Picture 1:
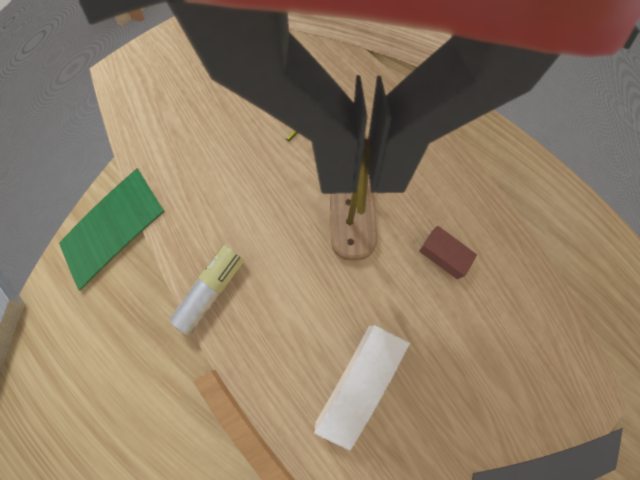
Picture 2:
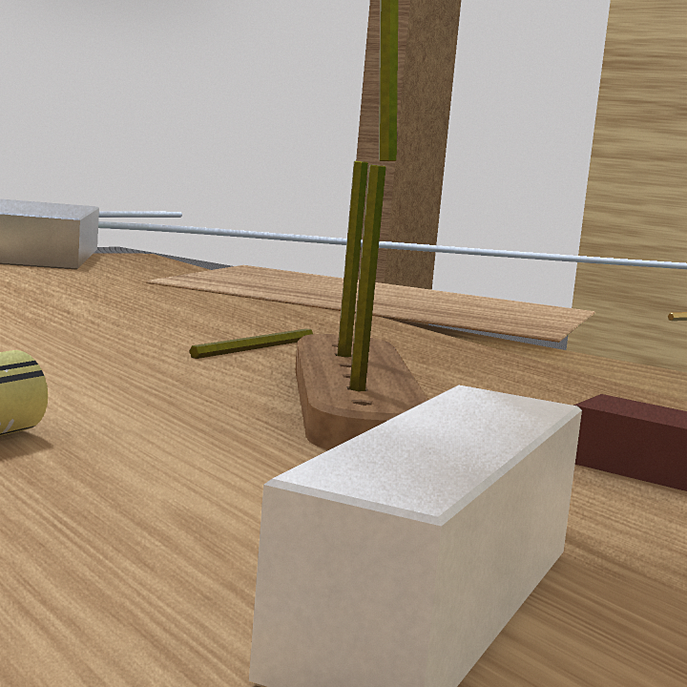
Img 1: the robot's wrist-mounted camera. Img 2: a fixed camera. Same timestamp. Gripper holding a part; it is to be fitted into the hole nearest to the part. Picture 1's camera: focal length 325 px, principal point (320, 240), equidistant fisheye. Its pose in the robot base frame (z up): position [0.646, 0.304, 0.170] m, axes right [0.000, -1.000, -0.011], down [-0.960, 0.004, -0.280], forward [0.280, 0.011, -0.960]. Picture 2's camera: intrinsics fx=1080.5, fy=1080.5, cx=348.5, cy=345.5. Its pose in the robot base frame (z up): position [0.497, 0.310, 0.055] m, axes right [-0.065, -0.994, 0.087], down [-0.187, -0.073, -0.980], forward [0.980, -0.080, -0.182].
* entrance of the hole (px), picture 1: (350, 241)
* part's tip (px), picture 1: (361, 210)
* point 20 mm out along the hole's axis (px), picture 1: (354, 230)
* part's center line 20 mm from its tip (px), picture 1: (362, 188)
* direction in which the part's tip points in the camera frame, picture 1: [0.09, 0.28, 0.95]
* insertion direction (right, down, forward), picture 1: [0.01, 0.28, 0.96]
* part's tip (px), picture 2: (387, 161)
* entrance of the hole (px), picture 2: (362, 402)
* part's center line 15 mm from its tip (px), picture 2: (388, 75)
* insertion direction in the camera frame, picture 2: [-0.09, 0.98, 0.18]
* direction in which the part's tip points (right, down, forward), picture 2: [0.00, 0.98, 0.18]
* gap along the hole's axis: 45 mm
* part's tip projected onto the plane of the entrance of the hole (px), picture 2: (365, 402)
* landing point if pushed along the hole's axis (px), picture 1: (351, 242)
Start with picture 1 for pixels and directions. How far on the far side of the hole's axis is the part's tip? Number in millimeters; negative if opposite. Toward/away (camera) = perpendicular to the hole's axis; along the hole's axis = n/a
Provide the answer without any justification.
0
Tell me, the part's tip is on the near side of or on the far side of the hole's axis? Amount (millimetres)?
0 mm
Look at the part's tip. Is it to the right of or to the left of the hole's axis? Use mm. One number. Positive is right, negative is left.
0
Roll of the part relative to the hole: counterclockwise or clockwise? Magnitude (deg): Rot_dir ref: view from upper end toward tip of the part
Hard to tell from this view: probably between 15.0° clockwise and 22.0° counterclockwise. I'd look again from closer, or from another side.
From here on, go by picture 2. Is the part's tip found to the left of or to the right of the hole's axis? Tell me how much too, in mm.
0 mm
